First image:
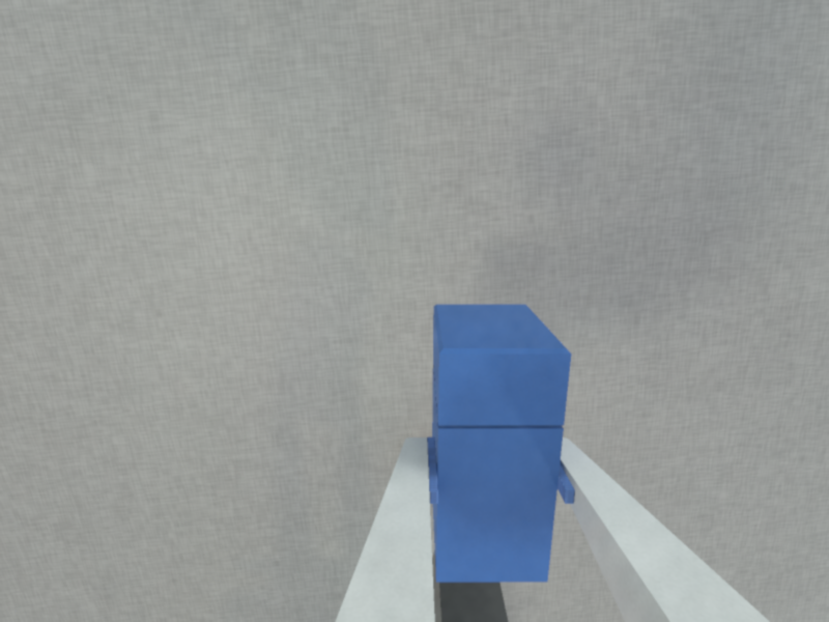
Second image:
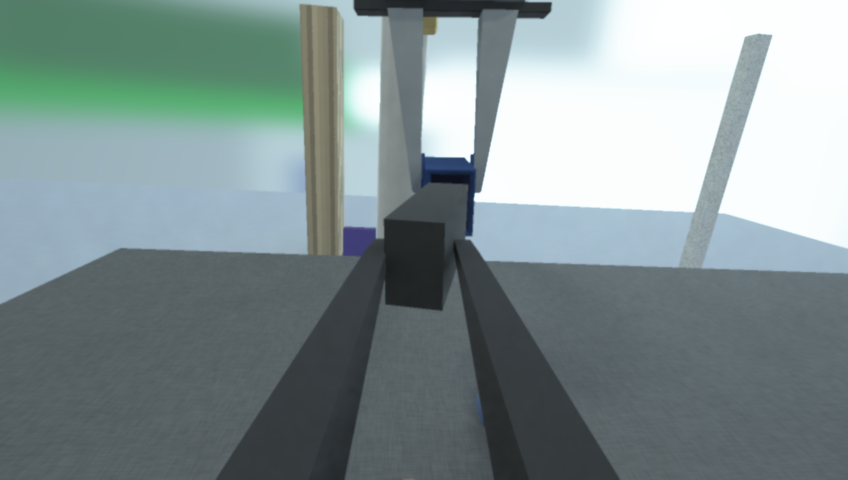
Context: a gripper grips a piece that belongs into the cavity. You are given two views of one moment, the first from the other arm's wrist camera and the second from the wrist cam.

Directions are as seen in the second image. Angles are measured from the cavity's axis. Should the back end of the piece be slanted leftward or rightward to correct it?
It should be slanted rightward.

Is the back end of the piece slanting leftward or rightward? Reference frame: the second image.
It slants leftward.

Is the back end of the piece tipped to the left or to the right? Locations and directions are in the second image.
left

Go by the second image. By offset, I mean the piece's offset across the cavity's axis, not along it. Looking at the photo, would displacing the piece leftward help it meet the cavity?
No

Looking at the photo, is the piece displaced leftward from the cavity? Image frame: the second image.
Yes
